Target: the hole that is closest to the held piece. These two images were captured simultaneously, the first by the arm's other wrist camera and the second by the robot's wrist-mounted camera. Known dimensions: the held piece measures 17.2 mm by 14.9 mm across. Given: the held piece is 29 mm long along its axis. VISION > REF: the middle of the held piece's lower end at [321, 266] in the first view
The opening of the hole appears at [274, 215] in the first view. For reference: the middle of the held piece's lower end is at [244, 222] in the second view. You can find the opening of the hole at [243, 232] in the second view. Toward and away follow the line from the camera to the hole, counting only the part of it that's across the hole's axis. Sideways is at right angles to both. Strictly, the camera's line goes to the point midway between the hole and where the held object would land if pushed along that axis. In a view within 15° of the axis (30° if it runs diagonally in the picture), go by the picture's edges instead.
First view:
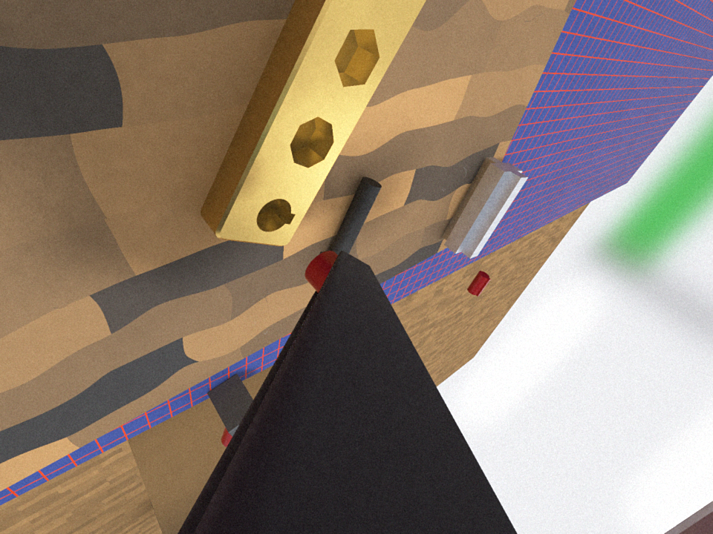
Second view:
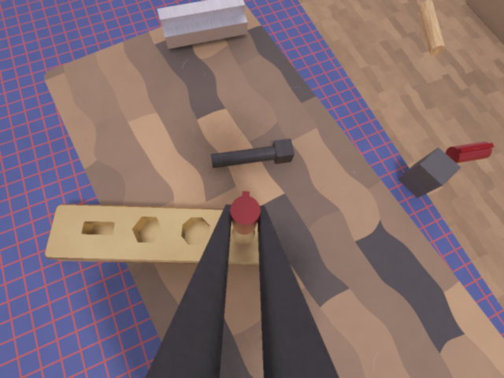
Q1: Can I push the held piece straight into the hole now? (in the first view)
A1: Yes. It's lined up and straight, so guide it straight in.
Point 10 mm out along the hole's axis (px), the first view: [287, 229]
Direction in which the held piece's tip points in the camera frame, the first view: [-0.62, -0.61, 0.48]
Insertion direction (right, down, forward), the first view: [-0.62, -0.62, 0.48]
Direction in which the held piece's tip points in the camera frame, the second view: [-0.04, 0.32, 0.95]
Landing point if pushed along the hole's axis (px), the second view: [243, 232]
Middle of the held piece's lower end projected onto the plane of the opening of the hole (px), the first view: [273, 215]
